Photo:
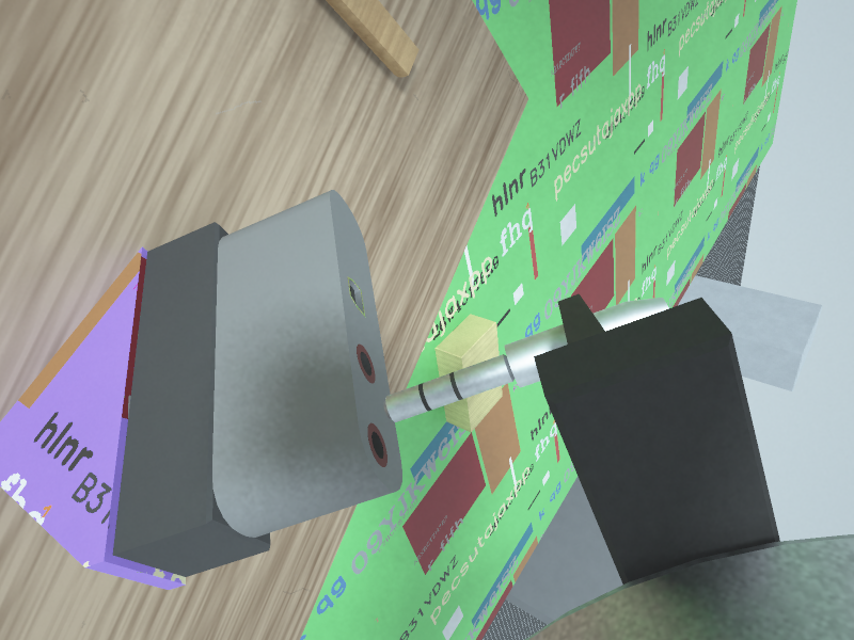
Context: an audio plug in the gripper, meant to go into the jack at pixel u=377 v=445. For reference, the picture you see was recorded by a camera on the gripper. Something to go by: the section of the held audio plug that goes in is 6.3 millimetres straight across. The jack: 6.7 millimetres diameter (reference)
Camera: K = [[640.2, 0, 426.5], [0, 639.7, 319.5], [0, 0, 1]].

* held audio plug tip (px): [387, 410]
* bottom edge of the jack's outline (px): [382, 458]
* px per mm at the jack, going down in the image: 4.3
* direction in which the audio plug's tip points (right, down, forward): [-0.92, 0.35, 0.19]
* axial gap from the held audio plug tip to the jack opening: 0.70 cm
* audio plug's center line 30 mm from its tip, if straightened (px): [512, 366]
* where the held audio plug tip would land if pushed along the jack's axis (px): [360, 420]

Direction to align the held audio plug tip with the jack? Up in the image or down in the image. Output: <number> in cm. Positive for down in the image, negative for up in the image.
0.68

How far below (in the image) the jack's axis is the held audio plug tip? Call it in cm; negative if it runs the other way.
-0.68

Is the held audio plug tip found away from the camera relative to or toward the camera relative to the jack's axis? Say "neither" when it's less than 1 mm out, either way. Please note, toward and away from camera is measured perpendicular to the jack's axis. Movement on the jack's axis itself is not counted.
toward

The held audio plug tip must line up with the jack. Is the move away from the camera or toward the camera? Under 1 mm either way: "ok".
away
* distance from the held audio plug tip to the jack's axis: 0.92 cm
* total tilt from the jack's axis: 0°
